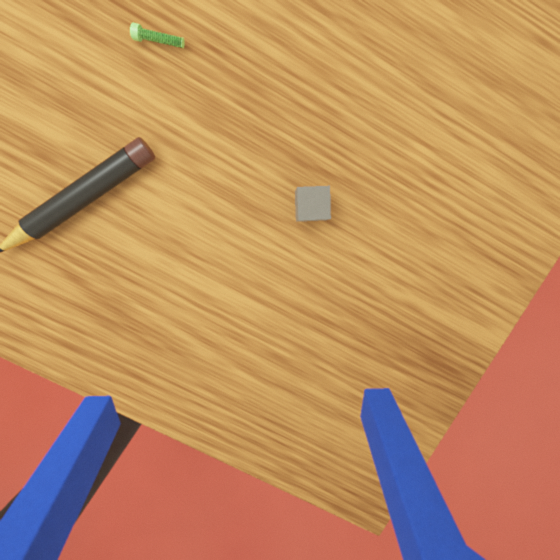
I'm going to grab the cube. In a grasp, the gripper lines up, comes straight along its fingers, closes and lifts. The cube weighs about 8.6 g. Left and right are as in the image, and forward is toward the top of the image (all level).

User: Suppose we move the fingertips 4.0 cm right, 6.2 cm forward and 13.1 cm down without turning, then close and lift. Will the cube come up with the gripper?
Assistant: Yes
